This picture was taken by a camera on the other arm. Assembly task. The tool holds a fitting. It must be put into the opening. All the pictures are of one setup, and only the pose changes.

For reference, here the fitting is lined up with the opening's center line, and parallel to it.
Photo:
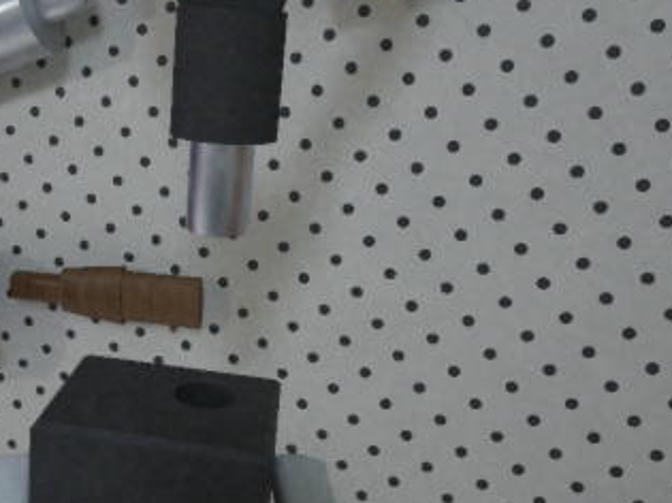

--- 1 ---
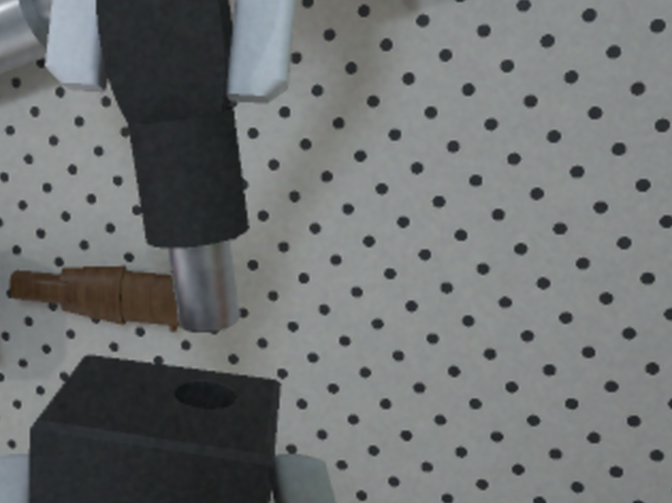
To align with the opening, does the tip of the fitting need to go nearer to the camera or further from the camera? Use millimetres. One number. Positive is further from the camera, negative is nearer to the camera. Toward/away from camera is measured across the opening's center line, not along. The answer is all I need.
0
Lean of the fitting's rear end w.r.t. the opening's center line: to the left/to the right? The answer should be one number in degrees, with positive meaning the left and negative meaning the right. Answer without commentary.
11.4
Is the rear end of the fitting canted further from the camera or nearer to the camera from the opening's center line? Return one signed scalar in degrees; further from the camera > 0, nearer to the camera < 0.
0.7
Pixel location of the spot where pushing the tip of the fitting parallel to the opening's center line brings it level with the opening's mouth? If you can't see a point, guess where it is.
(204, 393)

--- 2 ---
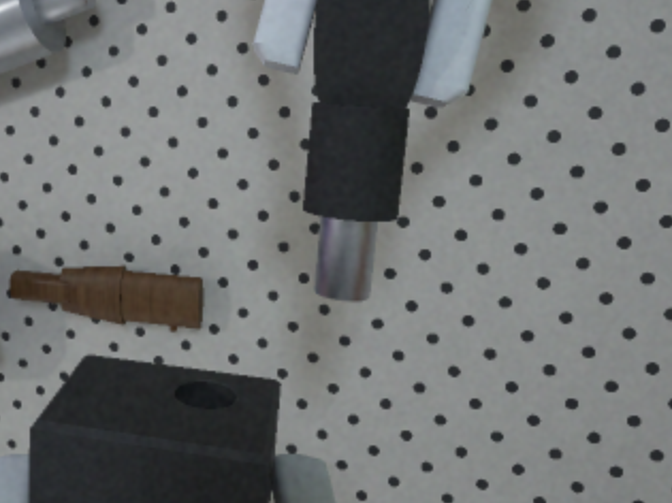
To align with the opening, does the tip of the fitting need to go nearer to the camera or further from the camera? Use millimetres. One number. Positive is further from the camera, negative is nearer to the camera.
-16
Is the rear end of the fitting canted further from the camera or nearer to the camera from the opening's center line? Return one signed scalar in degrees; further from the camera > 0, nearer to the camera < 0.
3.8
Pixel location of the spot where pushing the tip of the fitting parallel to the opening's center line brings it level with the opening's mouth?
(334, 363)

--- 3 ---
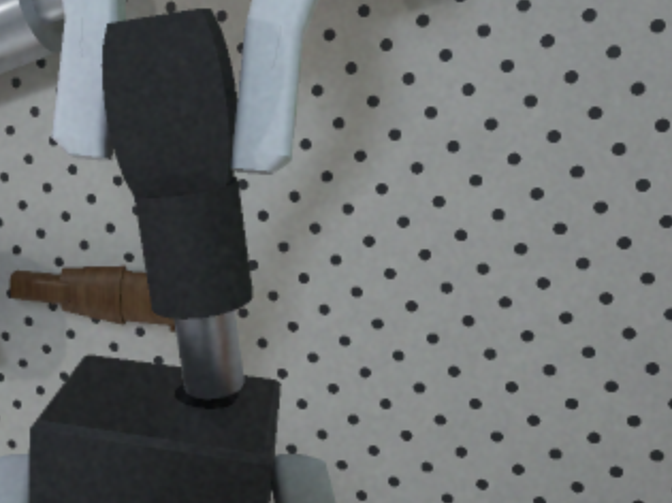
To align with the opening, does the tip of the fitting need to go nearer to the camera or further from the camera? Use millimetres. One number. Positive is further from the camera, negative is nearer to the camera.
1
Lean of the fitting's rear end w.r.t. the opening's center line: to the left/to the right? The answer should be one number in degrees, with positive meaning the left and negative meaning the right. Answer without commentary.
11.5
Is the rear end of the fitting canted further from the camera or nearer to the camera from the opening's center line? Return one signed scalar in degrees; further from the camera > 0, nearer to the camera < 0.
0.7
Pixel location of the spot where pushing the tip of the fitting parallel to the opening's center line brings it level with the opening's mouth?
(214, 395)
